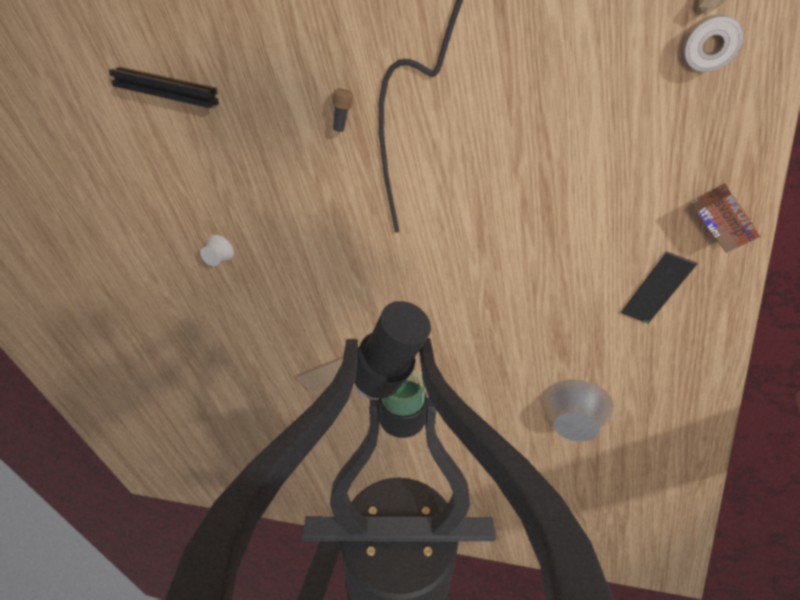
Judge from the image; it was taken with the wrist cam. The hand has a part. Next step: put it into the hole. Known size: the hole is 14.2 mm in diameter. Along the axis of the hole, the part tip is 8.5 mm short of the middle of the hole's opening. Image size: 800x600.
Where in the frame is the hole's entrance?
[403, 384]
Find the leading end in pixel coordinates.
[371, 384]
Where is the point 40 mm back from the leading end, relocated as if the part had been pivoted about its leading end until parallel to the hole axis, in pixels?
[368, 310]
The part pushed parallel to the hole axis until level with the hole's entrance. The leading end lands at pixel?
[371, 397]
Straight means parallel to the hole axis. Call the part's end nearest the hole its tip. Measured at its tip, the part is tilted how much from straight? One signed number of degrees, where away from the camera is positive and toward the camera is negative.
+11°
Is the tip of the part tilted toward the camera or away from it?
away
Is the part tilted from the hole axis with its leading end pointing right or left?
left
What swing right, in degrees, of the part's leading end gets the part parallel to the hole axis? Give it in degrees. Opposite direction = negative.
17
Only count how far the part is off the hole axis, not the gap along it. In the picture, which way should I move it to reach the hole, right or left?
right
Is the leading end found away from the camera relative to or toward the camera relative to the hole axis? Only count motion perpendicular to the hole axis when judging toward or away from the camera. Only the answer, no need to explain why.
toward
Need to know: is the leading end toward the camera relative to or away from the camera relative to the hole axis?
toward
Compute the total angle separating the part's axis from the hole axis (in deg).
20°
